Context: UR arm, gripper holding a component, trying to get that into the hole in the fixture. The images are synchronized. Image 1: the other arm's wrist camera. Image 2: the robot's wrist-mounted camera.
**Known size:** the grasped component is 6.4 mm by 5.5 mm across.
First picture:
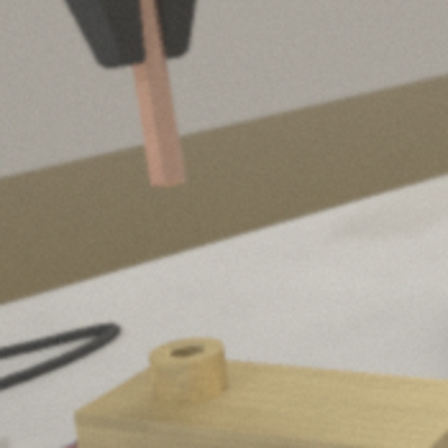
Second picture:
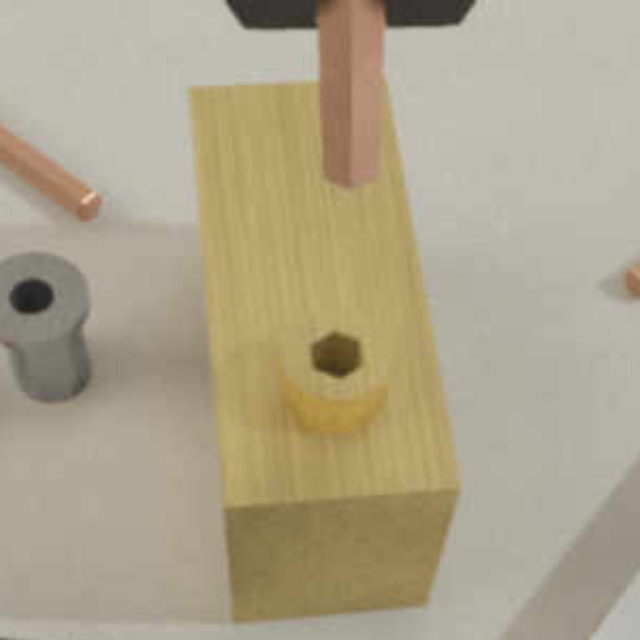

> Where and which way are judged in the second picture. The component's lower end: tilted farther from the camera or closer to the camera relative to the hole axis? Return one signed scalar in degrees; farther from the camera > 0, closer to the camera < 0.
6
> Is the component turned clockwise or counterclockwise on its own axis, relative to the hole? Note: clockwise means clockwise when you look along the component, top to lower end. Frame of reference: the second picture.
clockwise
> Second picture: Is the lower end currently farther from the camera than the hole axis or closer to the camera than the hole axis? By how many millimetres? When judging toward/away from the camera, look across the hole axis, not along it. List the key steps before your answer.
The second picture: lower end at [350, 167], hole at [337, 352]
The first picture: lower end at [169, 183], hole at [186, 350]
Let g be the gap along the axis, d the offset away from the second picture's camera, and s the offset to the right in the second picture
s ≈ -0.1 mm
In the second picture it looks 18.3 mm out along the axis: 0.57 g + 0.82 d = 18.3
In the first picture it looks 29.3 mm out along the axis: 0.95 g - 0.24 d - 0.21 s = 29.3
Solving: g = 31.0 mm, d = 0.8 mm
=> 0.8 mm farther
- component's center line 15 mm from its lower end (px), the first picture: [155, 100]
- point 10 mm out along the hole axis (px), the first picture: [179, 297]
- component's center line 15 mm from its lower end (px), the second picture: [350, 59]
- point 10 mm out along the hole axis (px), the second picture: [341, 303]
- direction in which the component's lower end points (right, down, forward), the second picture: [0.00, 0.35, 0.93]
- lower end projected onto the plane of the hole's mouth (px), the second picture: [336, 347]
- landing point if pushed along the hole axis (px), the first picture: [190, 350]
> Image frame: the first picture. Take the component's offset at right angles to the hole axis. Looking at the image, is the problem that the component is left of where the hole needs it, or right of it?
It's right of it.
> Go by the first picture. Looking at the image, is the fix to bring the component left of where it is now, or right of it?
The fix is to bring it left.
